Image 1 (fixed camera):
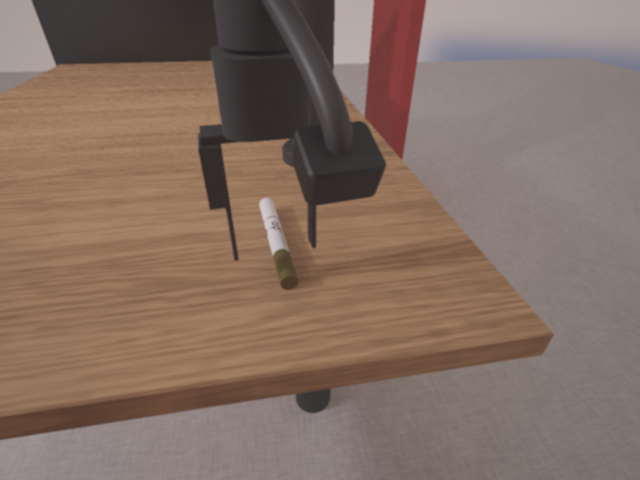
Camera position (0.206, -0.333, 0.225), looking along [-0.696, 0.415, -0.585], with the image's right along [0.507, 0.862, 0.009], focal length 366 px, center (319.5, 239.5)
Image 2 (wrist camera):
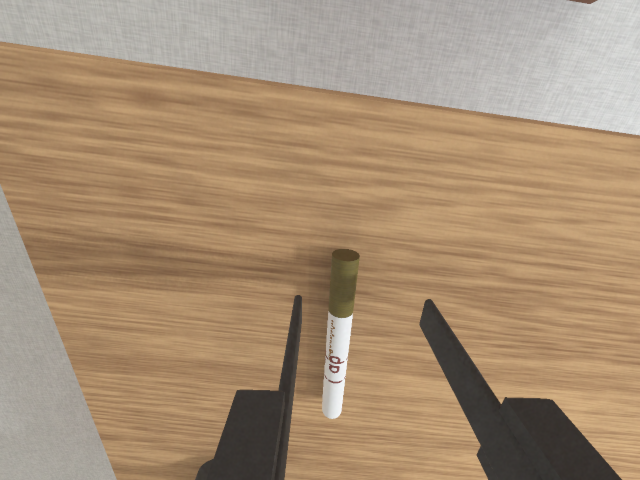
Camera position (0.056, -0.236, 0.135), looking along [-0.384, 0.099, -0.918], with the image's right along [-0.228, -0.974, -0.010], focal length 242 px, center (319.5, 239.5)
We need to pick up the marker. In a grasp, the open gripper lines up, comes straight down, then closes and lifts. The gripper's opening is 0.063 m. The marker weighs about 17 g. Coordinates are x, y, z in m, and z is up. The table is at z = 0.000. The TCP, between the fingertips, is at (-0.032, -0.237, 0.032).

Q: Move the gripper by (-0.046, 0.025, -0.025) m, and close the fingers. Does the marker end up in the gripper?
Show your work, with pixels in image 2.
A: Open fingertips: (287, 343) and (376, 345)
Their height above the table: 0.007 m
Way in: clear.
The fingers overlap it by 0.009 m from their tips.
Width at the pads: 0.015 m
Once gripped, the pads press on it head-on.
Weight: about 17 g
Center of mass: (337, 343), 0.002 m horizontally from the middle of where it's gripped
The pads can hold that.
Answer: Yes

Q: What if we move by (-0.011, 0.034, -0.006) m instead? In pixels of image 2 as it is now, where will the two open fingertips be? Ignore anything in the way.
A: (251, 326) and (359, 329)
